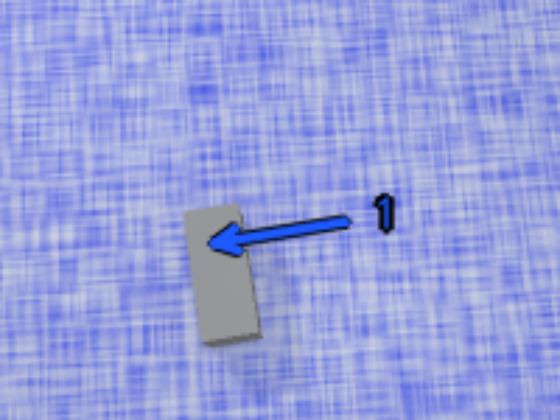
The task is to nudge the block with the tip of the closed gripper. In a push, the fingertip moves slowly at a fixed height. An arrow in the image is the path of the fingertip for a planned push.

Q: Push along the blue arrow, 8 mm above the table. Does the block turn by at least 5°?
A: Yes
